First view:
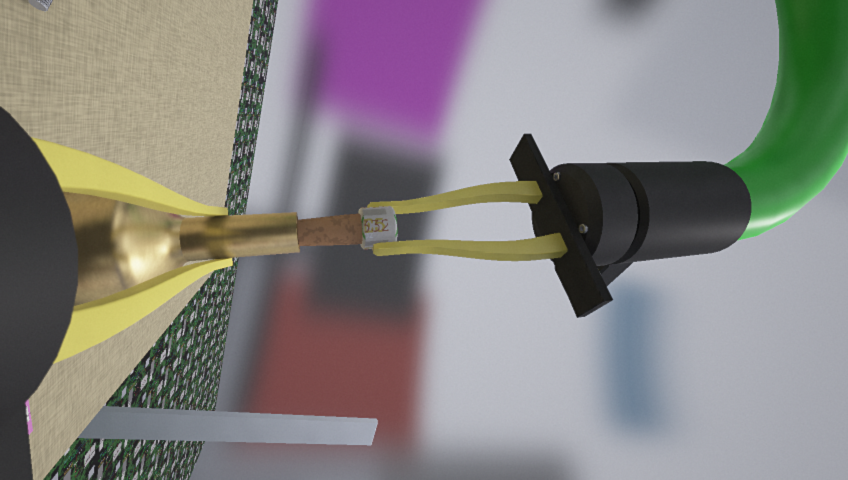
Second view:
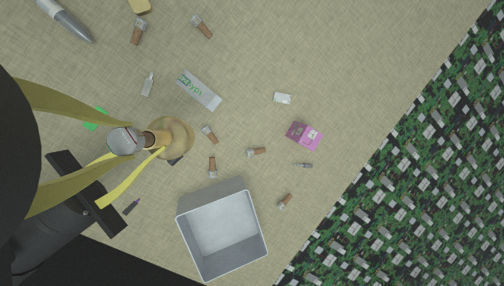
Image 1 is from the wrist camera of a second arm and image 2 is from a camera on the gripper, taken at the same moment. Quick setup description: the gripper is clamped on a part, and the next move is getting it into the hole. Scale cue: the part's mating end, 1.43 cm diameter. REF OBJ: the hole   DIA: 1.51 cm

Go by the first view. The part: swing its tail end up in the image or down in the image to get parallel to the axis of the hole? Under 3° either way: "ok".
ok
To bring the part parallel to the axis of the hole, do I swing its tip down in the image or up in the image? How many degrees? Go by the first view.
0°
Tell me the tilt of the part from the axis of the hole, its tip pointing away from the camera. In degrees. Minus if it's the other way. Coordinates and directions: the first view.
0
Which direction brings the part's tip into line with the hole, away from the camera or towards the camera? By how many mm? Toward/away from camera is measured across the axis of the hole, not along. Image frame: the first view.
0 mm
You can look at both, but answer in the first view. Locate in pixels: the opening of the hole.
(298, 232)
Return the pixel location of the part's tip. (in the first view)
(298, 232)
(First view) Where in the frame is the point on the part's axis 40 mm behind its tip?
(385, 227)
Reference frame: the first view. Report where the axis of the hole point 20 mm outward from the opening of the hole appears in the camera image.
(343, 229)
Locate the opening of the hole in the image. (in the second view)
(146, 139)
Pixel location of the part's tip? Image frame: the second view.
(146, 139)
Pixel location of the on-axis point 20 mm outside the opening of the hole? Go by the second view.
(136, 140)
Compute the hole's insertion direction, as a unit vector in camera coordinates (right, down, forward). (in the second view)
[-0.09, -0.01, 1.00]
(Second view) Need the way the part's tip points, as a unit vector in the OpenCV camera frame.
[-0.09, -0.01, 1.00]
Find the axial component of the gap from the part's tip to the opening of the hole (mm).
0 mm
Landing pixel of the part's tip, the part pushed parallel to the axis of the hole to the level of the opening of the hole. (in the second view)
(146, 139)
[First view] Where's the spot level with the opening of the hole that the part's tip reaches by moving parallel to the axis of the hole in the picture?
(298, 232)
